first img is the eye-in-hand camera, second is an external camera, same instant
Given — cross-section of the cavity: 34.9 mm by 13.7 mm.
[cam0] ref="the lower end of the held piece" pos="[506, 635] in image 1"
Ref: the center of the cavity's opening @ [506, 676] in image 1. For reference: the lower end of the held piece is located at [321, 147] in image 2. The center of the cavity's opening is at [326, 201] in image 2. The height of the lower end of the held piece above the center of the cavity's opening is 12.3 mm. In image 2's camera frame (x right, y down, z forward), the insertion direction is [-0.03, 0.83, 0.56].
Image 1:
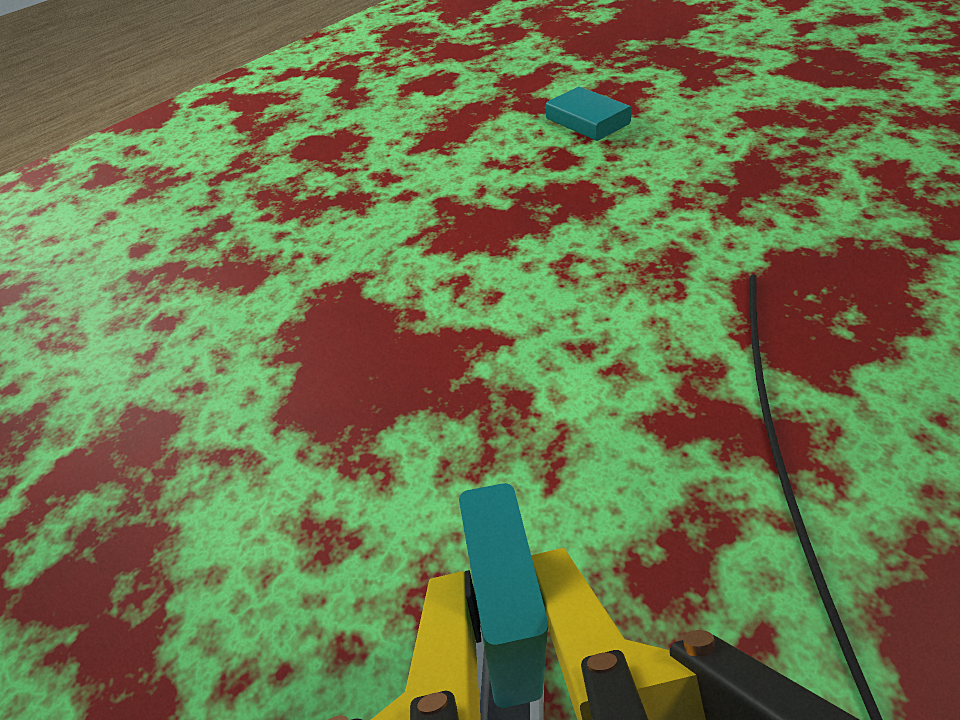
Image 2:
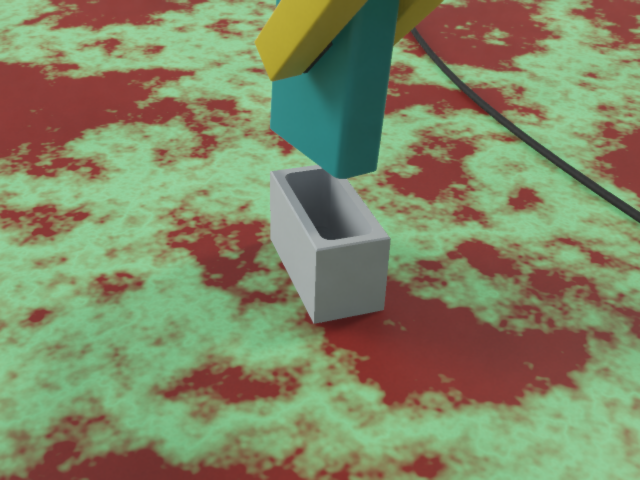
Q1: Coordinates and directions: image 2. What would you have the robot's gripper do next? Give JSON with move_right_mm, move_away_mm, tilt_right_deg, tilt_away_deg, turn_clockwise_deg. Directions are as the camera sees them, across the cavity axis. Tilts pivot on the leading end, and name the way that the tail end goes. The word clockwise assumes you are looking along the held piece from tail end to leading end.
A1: {"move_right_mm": 1.9, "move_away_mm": -6.9, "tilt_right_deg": -3, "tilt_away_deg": -1, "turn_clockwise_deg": 15}
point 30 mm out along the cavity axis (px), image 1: [496, 641]
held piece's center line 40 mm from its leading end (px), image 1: [501, 575]
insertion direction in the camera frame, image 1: [0.11, 0.67, 0.73]
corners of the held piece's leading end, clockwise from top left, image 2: [266, 126], [306, 118], [380, 170], [338, 180]
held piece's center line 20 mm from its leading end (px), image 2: [327, 74]
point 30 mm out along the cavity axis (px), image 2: [330, 95]
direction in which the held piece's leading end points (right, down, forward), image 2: [-0.08, 0.84, 0.54]
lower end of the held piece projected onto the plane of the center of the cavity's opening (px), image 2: [319, 188]
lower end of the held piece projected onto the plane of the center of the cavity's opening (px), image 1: [509, 649]
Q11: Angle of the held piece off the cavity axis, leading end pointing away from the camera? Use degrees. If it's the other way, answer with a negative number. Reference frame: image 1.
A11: +1
